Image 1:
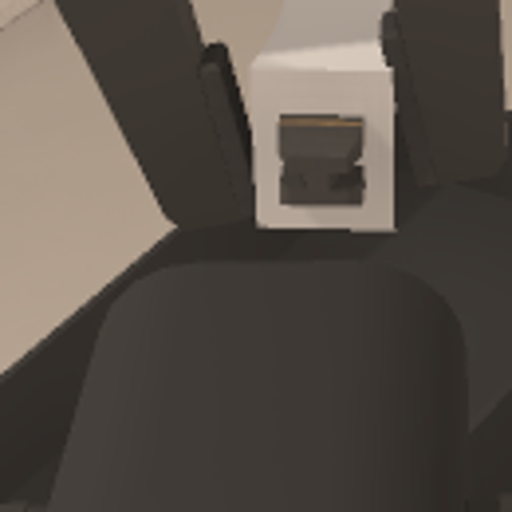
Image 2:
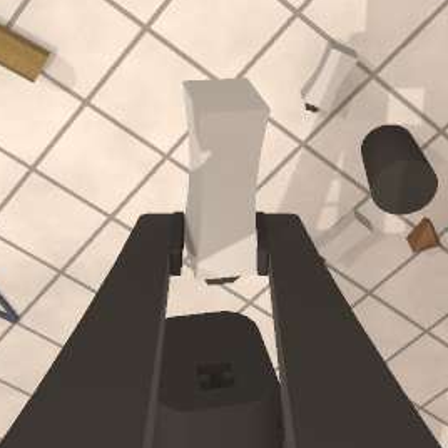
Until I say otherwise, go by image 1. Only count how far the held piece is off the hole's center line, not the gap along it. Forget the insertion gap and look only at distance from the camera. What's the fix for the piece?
Move it away from the camera.
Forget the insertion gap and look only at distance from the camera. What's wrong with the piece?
Too close to the camera.
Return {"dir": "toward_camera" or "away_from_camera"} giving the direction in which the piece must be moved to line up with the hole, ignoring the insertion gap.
{"dir": "away_from_camera"}
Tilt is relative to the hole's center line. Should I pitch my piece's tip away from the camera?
No.
